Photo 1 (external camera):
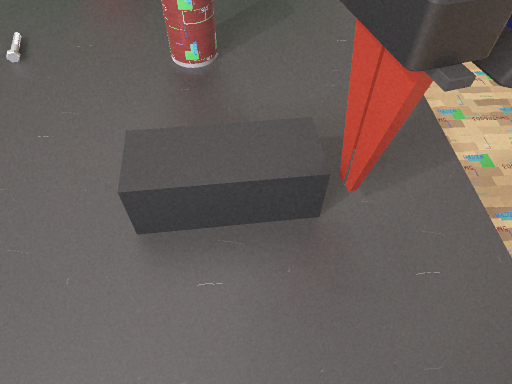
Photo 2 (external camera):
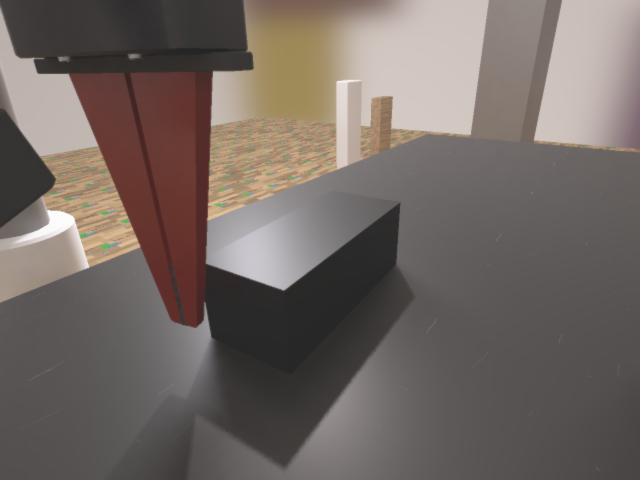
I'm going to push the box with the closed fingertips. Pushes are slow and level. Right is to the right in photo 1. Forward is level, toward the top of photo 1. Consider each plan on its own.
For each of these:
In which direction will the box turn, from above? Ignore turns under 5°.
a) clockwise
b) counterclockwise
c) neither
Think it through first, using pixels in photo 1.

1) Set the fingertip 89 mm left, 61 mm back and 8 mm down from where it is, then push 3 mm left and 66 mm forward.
Center of mass: [225, 175]
Path: [226, 260] to [226, 184]
The line of the push goes through the center of mass.
That leaves almost no lever to turn it.
Answer: c

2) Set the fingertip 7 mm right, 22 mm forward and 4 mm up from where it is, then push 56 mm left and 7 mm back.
Center of mass: [225, 175]
Path: [353, 159] to [282, 165]
The line of the push goes through the center of mass.
That leaves almost no lever to turn it.
Answer: c

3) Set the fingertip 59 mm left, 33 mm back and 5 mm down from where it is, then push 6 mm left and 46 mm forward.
Center of mass: [225, 175]
Path: [270, 224] to [261, 175]
Looking along the push, its line passes 28 mm right of the center of mass.
Pushing on the right turns it counterclockwise.
Answer: b

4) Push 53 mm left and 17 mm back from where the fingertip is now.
Center of mass: [225, 175]
Path: [347, 184] to [278, 201]
Looking along the push, its line passes 36 mm left of the center of mass.
Pushing on the left turns it clockwise.
Answer: a

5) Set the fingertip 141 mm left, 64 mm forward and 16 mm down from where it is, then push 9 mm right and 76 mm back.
Center of mass: [225, 175]
Path: [175, 138] to [174, 207]
Looking along the push, its line passes 41 mm right of the center of mass.
Pushing on the right turns it counterclockwise.
Answer: b
